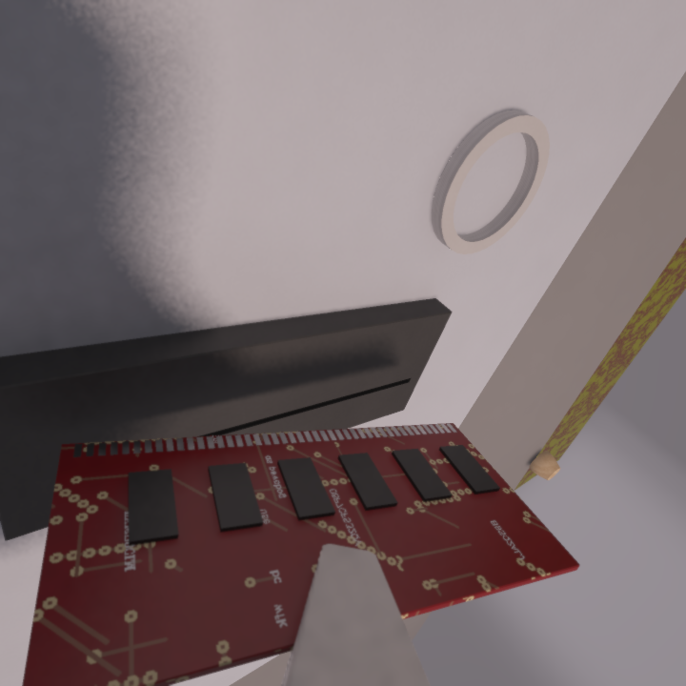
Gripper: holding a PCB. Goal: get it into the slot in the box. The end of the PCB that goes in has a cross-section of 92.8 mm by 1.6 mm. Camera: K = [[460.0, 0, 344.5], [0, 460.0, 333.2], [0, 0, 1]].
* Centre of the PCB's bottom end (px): (295, 433)
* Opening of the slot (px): (290, 413)
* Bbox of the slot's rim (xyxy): [113, 378, 407, 465]
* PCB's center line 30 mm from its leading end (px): (343, 541)
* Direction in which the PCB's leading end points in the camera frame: [-0.38, -0.48, 0.79]
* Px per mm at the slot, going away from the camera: 2.0
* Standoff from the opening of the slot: 14.4 mm
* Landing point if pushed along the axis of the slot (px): (267, 392)
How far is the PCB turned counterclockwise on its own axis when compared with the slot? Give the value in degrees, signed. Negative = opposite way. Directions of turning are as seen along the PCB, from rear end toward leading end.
-3
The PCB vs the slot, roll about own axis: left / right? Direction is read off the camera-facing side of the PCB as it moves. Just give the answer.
Right
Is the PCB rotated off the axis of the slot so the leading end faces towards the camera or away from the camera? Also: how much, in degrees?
Away, 15°
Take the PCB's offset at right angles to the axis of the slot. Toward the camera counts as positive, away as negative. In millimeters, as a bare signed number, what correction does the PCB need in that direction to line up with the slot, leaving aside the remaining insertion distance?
-14.3
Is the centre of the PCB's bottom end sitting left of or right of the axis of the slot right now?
Left
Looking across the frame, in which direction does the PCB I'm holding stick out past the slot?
To the left.
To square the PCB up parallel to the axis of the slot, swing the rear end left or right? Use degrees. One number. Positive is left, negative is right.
-6
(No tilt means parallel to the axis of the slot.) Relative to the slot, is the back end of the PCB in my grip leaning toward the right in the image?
No
